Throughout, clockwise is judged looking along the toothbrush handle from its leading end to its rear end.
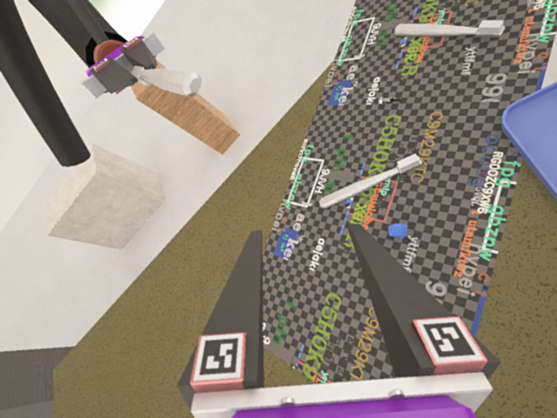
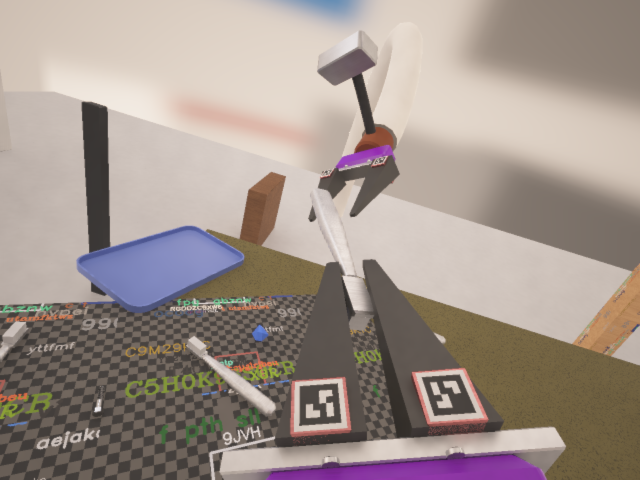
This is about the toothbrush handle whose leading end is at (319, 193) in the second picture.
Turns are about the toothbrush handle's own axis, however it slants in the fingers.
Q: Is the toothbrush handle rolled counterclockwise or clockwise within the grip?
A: counterclockwise

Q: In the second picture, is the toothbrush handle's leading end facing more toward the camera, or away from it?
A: away

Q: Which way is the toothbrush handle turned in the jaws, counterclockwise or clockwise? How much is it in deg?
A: counterclockwise, 19°
